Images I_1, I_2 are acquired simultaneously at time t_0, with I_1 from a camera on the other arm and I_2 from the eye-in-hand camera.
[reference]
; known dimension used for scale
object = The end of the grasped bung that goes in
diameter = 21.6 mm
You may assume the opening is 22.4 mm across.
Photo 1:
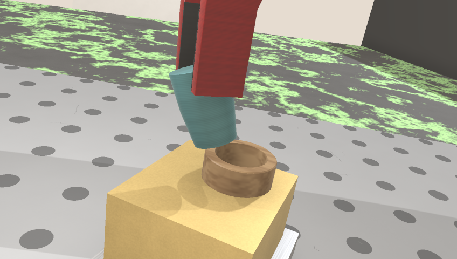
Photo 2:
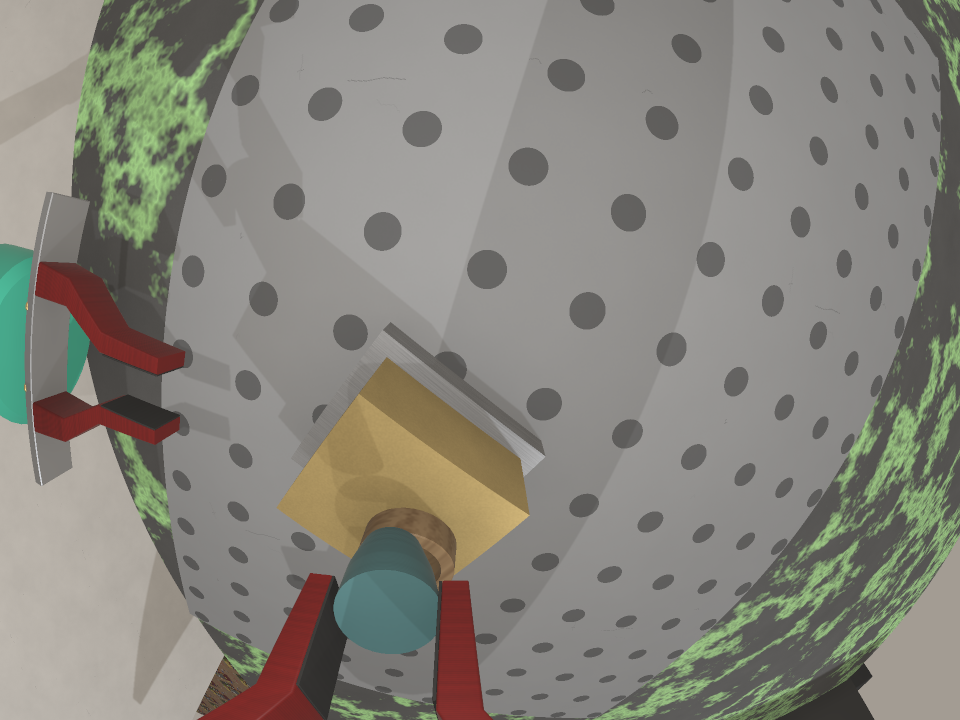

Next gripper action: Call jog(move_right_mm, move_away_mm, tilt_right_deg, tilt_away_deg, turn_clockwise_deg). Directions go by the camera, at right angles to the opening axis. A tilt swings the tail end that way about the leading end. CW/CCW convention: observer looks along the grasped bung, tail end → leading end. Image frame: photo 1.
jog(11.4, 5.7, 22, -3, 0)
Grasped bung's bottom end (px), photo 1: (215, 140)
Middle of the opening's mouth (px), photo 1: (241, 154)
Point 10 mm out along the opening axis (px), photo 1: (245, 132)
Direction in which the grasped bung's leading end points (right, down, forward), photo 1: [0.21, 0.93, 0.29]
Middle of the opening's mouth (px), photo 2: (404, 567)
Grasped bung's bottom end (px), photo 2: (391, 554)
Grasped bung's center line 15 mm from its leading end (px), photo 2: (390, 581)
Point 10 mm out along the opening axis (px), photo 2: (399, 591)
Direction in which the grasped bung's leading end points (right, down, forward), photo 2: [-0.16, 0.03, 0.99]
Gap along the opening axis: 6.8 mm
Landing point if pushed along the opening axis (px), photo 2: (396, 538)
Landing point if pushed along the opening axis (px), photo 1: (213, 155)
